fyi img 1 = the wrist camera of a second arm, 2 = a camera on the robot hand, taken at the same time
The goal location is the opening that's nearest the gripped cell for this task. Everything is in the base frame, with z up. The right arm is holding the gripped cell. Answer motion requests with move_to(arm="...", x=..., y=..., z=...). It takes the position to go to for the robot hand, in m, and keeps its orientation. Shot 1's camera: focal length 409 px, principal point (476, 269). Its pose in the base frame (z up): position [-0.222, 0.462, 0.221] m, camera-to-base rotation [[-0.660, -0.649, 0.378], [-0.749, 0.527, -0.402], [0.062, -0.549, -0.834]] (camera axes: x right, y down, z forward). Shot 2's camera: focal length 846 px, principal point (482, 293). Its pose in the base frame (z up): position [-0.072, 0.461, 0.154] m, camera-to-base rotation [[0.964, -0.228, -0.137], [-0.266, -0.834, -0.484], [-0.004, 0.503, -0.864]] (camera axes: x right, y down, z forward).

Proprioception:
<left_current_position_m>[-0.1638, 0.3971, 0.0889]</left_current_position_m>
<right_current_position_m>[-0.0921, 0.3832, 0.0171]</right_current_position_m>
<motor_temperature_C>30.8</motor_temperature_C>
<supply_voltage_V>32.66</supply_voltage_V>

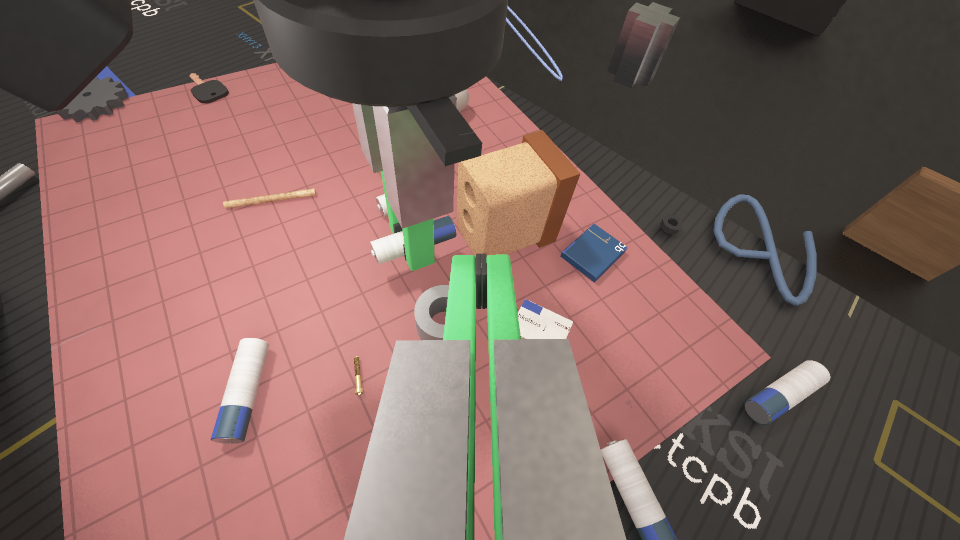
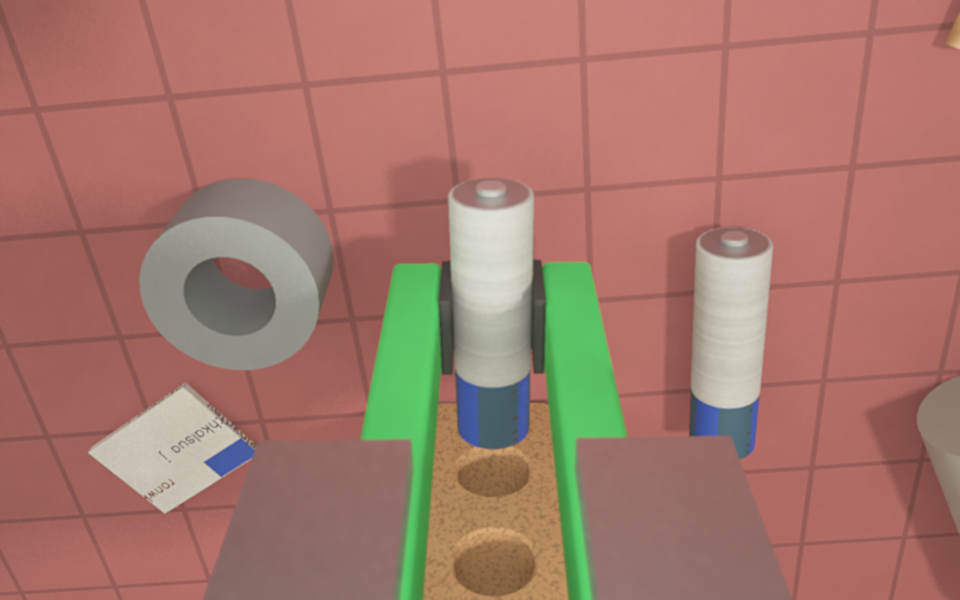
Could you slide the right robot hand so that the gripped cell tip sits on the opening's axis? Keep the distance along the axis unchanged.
move_to(arm="right", x=-0.0922, y=0.3832, z=0.0171)
